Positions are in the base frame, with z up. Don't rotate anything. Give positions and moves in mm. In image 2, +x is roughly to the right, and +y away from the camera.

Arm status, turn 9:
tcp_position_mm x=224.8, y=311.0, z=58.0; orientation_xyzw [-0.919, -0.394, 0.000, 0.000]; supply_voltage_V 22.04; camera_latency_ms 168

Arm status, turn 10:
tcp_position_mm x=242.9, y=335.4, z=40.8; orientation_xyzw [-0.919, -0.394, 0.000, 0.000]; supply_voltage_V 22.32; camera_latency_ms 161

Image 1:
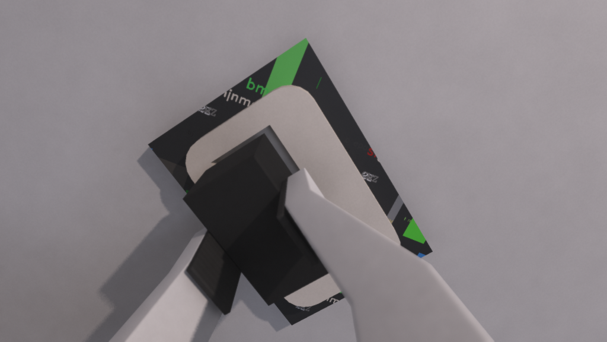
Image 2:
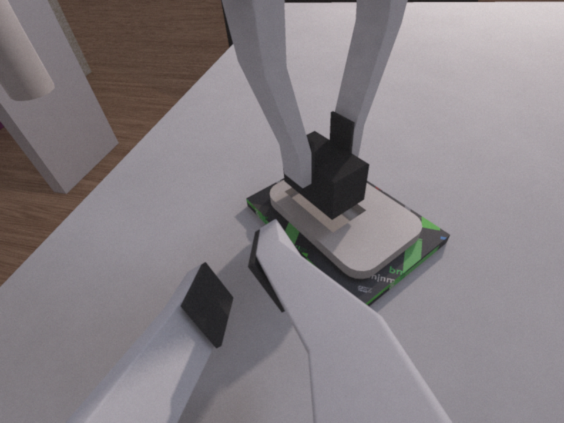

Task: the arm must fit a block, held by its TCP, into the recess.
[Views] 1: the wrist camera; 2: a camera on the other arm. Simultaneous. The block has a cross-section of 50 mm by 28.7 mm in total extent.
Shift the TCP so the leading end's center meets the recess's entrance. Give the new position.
x=243.9, y=335.4, z=31.6

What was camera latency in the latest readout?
161 ms

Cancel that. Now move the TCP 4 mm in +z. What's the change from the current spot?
x=0.0, y=0.0, z=4.0

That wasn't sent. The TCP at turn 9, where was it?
x=224.8, y=311.0, z=58.0
